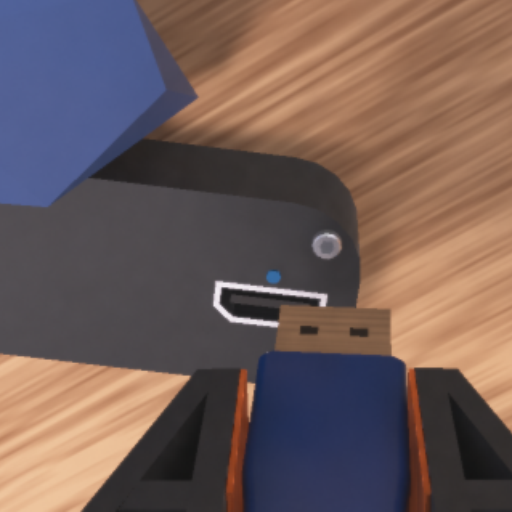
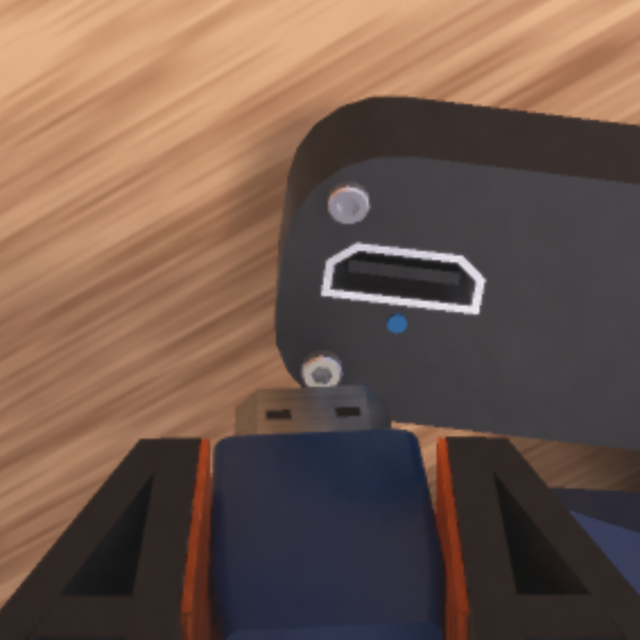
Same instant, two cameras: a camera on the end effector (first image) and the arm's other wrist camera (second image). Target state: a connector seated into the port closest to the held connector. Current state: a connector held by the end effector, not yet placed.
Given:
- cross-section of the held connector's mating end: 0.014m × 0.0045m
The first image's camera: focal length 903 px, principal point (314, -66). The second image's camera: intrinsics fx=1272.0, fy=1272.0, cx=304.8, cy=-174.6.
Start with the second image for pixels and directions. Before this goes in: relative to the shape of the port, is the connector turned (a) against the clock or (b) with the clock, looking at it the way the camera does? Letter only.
a
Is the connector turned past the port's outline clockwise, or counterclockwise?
counterclockwise
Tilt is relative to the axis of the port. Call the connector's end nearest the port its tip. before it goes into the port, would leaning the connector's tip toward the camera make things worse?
no
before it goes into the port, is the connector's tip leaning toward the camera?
no
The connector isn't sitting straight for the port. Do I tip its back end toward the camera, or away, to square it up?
Away
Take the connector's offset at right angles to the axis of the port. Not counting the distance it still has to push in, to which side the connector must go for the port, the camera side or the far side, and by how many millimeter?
To the camera side, 6 mm.
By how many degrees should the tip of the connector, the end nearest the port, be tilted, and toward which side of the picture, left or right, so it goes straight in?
4° to the right
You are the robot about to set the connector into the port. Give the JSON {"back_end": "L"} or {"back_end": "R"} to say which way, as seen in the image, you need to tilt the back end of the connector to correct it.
{"back_end": "L"}
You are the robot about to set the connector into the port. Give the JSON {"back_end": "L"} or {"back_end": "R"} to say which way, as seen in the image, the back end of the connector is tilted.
{"back_end": "R"}
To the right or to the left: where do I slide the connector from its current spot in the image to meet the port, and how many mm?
To the right, 10 mm
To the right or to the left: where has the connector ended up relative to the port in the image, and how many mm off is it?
To the left, 10 mm
